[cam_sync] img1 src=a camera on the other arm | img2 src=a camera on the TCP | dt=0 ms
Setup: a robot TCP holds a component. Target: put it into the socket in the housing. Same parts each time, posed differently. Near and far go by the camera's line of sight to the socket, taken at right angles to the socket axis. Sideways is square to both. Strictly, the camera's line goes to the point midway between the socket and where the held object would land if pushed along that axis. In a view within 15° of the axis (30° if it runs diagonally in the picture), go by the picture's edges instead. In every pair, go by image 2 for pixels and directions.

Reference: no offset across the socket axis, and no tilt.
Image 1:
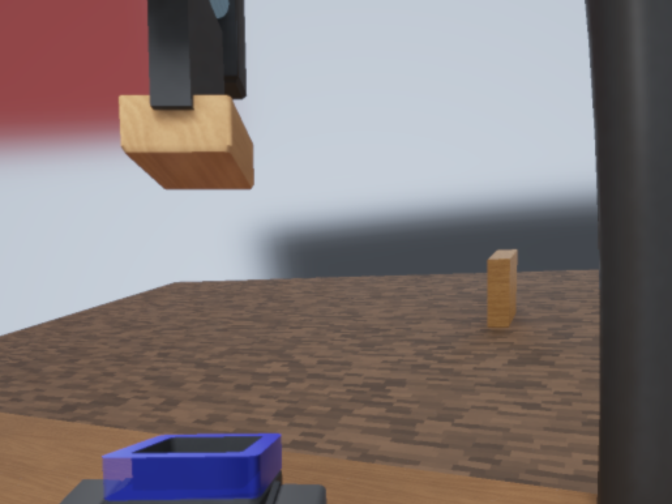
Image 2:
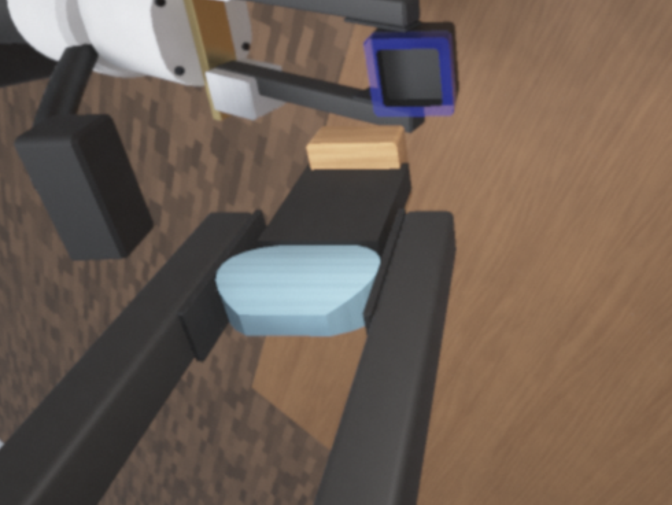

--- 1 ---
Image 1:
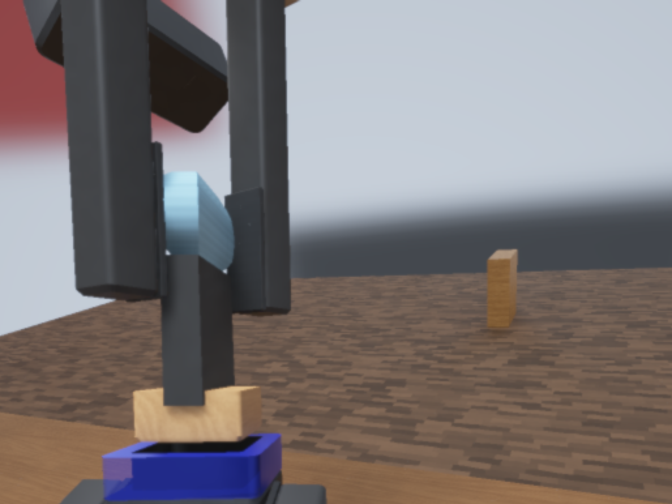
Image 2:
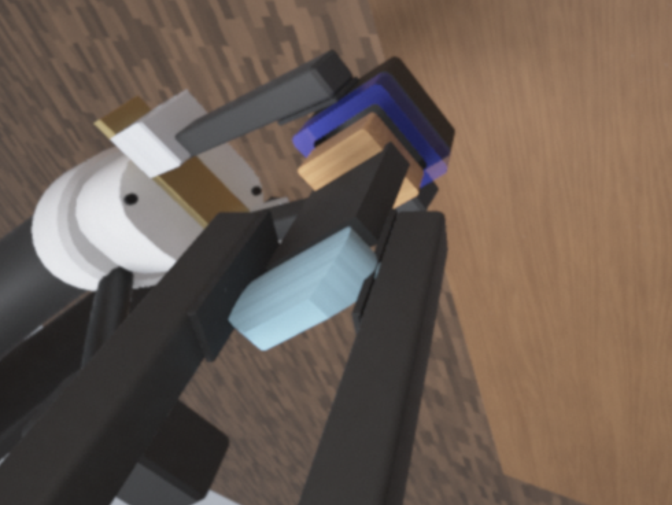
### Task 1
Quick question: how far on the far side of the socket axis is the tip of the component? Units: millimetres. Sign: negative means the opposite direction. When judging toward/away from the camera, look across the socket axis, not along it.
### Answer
0
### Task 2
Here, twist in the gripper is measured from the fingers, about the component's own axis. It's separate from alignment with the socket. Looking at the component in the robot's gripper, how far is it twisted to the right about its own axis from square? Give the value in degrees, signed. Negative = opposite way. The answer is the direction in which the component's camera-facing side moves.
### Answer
-31.7
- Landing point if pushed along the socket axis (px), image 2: [371, 156]
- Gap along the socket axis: 2 mm

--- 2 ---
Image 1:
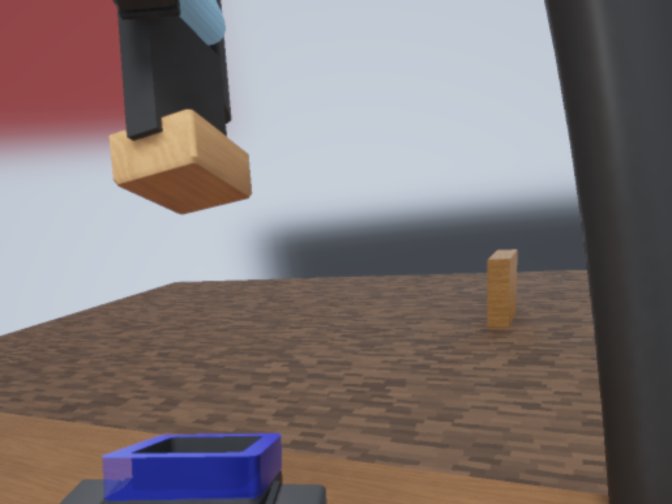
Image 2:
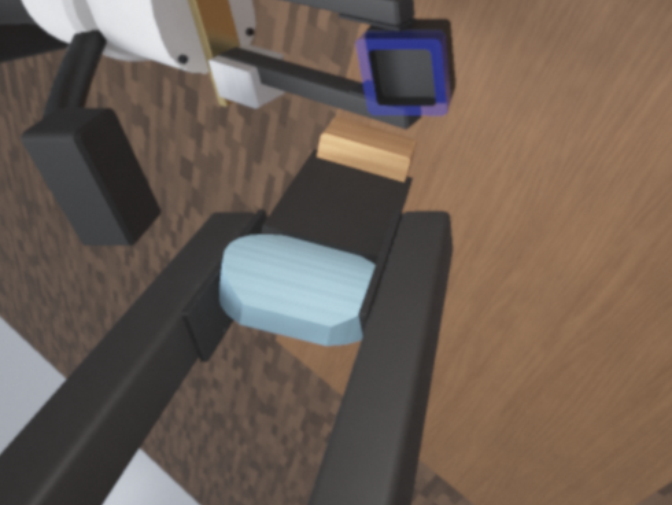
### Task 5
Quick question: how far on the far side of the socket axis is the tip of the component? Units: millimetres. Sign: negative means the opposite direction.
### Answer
-6
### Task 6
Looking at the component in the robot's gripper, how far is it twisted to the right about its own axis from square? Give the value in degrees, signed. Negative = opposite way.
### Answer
19.9
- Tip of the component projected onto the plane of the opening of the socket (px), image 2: [415, 70]
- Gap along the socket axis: 61 mm

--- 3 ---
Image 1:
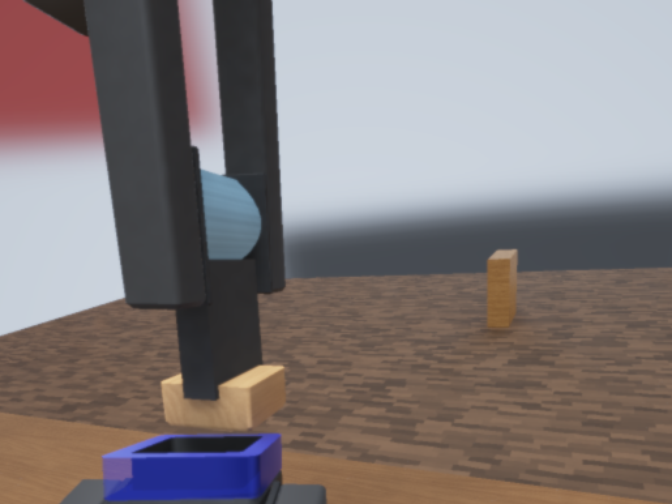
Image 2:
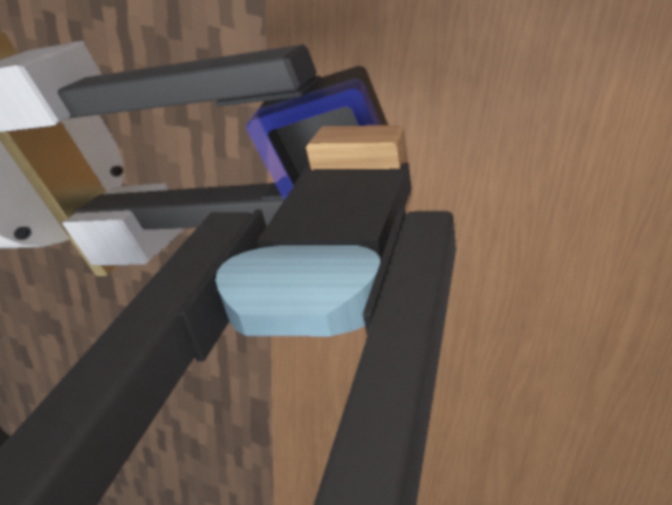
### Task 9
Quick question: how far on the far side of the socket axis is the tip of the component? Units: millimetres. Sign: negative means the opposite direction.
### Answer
-4
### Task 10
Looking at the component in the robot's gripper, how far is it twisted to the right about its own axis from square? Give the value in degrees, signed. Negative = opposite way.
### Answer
0.0
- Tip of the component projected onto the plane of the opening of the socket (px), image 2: [369, 151]
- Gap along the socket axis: 6 mm

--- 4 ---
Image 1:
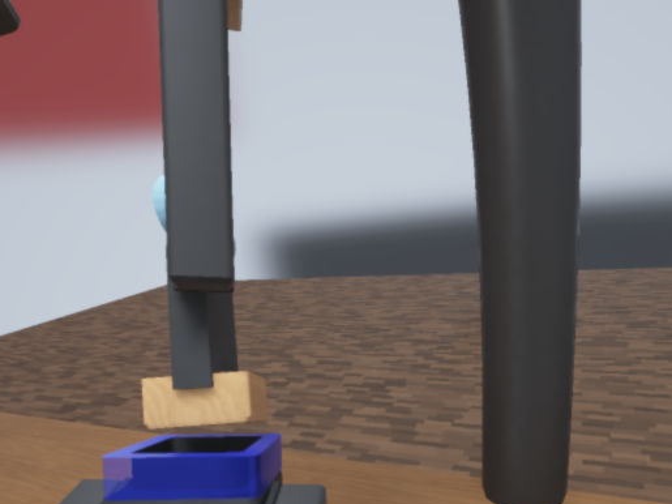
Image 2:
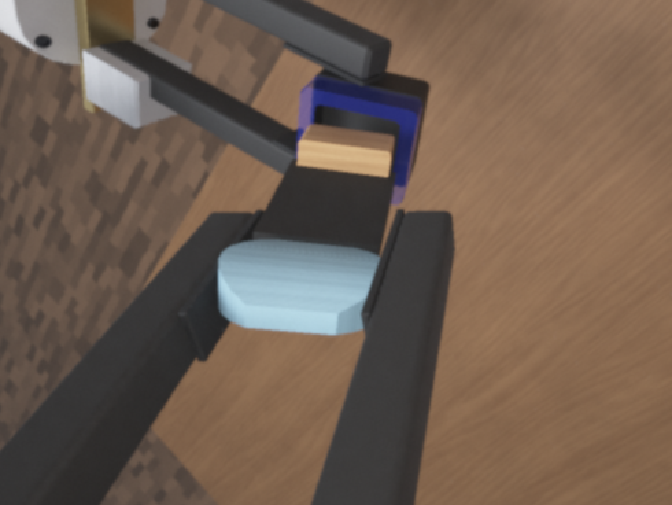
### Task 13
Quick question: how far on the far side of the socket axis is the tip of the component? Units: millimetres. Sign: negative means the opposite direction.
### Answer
2
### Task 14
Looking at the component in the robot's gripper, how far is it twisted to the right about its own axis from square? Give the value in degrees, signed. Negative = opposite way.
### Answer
13.5
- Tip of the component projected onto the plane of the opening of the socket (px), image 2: [353, 156]
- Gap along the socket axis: 5 mm
